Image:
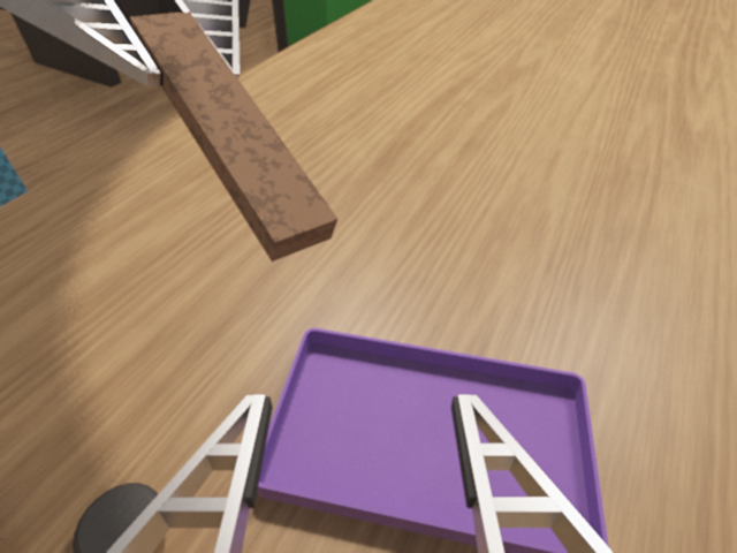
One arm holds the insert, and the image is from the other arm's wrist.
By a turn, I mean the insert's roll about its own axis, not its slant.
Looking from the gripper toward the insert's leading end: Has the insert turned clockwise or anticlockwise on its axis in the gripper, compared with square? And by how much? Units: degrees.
clockwise, 11°

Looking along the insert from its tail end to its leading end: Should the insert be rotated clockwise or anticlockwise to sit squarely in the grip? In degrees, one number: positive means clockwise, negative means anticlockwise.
-11

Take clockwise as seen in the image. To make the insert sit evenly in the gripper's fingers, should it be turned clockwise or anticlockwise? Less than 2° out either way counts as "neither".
clockwise

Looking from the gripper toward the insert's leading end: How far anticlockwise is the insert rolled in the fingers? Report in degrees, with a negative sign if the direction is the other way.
-11
